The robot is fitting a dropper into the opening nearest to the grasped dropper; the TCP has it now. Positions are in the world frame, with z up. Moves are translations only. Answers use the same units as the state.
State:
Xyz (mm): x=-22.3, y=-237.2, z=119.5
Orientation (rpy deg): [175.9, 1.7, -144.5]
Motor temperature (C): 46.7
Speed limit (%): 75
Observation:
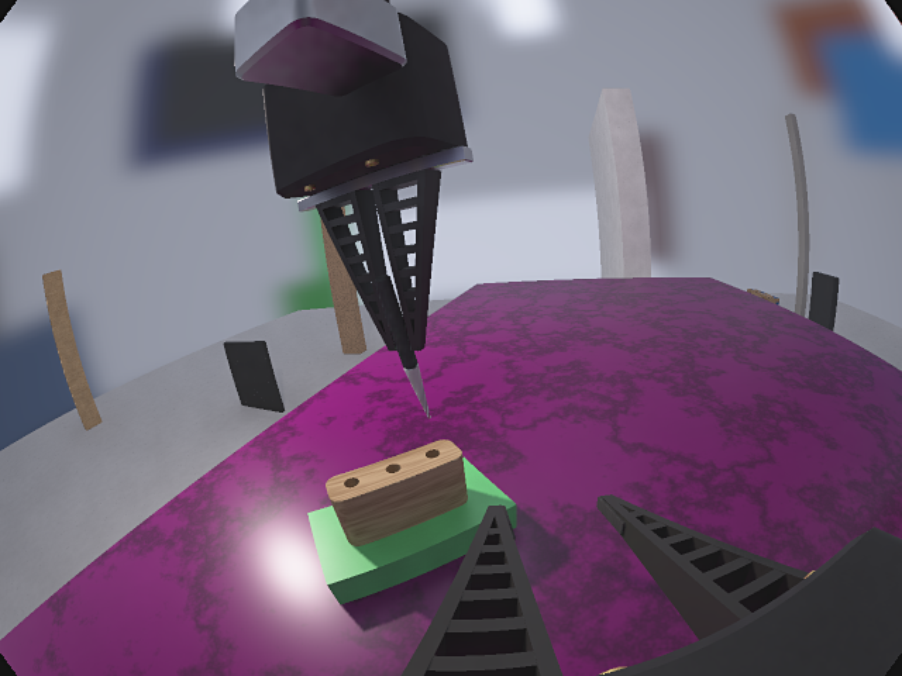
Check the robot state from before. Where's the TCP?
x=-22.3, y=-237.2, z=119.5
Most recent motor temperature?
46.7 C
